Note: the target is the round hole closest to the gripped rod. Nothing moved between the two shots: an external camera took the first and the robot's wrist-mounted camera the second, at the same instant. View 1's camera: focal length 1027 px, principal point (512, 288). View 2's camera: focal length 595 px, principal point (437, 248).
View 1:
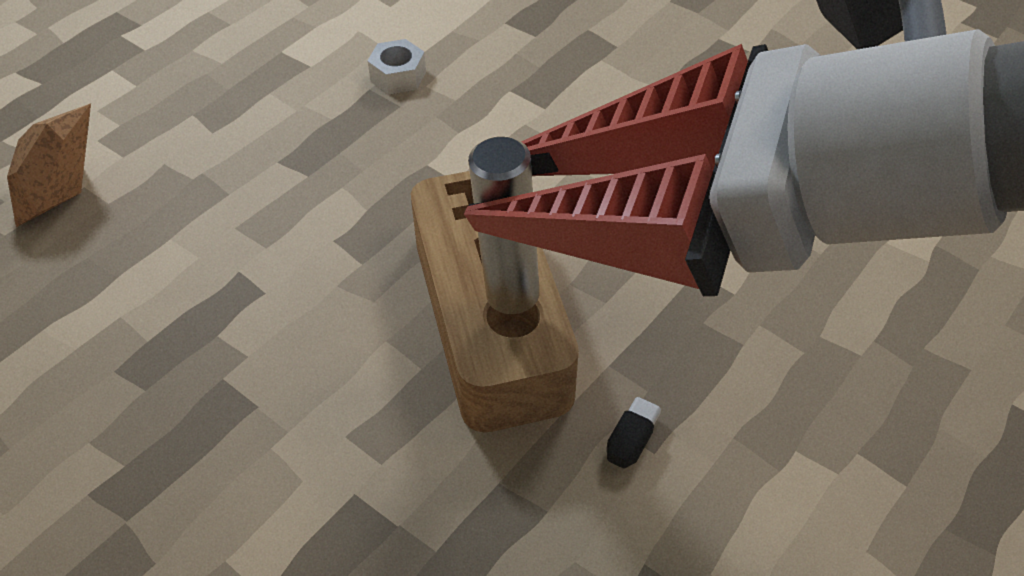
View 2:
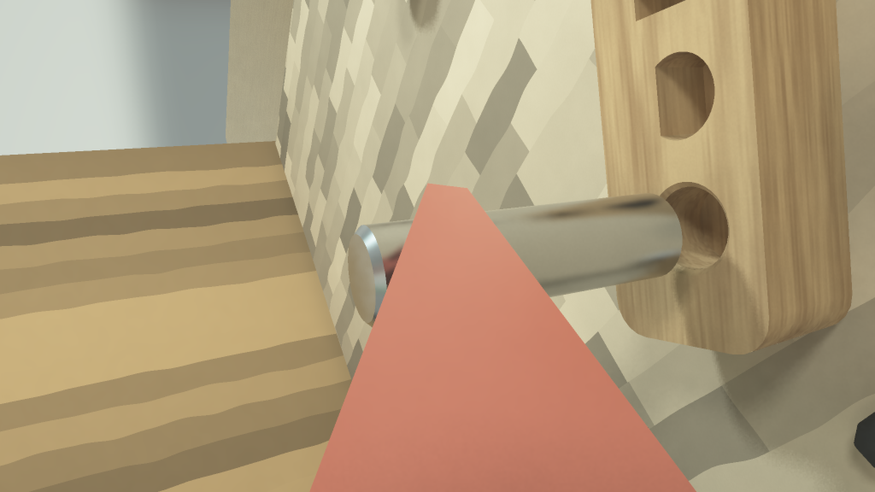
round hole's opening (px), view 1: (513, 313)
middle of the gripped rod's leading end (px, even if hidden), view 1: (513, 295)
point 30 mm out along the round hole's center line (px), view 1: (512, 274)
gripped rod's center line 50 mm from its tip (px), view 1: (505, 224)
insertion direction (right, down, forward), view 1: [0.01, 0.63, 0.78]
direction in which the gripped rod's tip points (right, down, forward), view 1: [0.06, 0.63, 0.78]
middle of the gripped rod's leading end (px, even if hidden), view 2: (654, 234)
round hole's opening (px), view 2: (687, 229)
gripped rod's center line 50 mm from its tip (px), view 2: (510, 256)
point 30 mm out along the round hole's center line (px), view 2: (614, 241)
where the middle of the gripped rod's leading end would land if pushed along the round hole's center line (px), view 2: (687, 229)
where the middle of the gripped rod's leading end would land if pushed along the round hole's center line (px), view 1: (513, 313)
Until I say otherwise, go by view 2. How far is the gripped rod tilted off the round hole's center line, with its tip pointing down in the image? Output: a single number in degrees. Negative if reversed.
1
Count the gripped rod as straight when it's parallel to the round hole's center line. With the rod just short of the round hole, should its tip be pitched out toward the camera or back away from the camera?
Back away from the camera
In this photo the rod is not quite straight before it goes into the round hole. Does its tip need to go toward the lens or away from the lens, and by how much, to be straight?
Away from the lens, 3°
